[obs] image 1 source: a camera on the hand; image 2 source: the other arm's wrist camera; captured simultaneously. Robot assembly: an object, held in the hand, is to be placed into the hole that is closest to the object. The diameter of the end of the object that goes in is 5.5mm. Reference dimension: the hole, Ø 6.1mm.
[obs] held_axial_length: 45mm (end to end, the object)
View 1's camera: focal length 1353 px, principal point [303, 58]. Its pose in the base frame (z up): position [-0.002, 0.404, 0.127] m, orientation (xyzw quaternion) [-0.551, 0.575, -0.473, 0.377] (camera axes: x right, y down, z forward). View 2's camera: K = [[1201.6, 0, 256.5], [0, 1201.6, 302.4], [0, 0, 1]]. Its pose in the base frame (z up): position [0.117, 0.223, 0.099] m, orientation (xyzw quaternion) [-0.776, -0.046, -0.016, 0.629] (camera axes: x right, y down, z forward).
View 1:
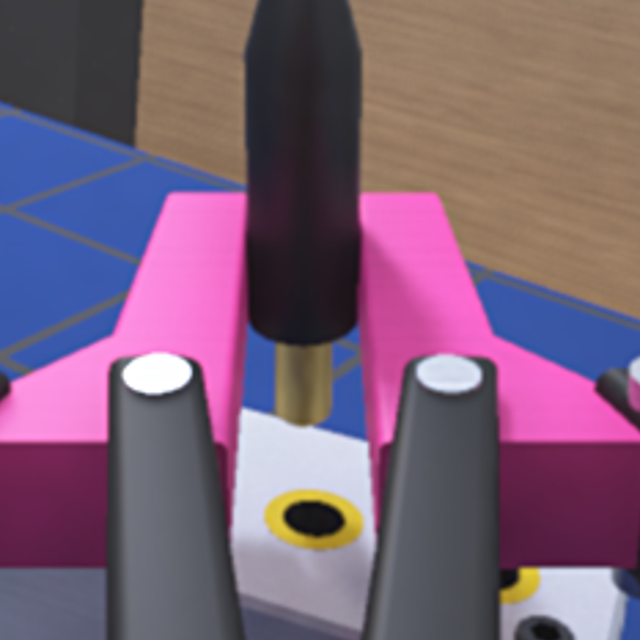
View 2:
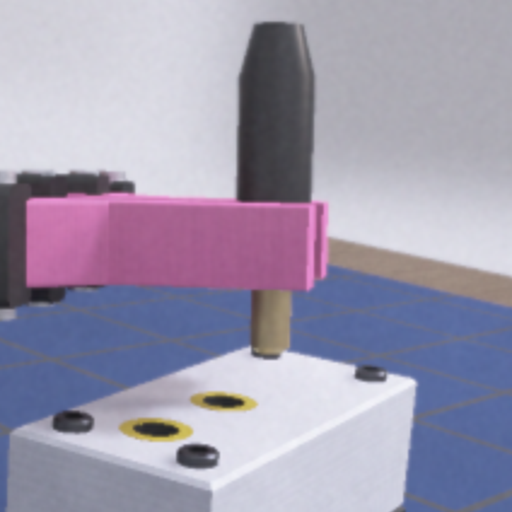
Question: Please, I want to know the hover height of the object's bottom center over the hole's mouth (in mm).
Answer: 7.4 mm

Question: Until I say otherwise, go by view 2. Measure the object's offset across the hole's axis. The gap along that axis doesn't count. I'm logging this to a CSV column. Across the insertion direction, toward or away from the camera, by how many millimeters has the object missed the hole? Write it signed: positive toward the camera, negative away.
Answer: -0.8

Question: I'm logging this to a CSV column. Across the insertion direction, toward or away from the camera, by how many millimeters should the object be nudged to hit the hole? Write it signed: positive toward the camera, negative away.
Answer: 0.8

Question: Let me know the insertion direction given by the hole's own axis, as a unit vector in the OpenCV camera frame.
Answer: [-0.08, 0.97, 0.21]

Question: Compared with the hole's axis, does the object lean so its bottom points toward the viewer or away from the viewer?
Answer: toward

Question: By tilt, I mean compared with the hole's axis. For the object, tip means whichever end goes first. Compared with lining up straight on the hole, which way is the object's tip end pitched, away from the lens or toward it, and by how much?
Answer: Toward the lens, 6°

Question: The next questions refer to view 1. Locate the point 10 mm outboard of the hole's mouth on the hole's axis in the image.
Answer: [323, 424]

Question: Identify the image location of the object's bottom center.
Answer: [303, 416]

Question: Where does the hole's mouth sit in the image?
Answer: [313, 518]

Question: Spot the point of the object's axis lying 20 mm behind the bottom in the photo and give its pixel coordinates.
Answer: [303, 231]

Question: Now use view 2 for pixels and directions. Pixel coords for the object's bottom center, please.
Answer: [269, 352]

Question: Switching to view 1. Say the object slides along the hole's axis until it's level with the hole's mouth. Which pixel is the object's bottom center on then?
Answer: [296, 483]

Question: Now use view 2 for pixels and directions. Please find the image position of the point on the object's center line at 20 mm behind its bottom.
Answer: [273, 207]

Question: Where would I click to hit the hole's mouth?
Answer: [223, 401]

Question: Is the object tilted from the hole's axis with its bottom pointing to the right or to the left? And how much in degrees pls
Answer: right, 3°

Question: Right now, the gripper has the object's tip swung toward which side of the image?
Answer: Right

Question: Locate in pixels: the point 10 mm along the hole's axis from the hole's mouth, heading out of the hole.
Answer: [229, 332]

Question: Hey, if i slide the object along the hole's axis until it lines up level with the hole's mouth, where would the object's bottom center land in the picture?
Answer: [265, 403]
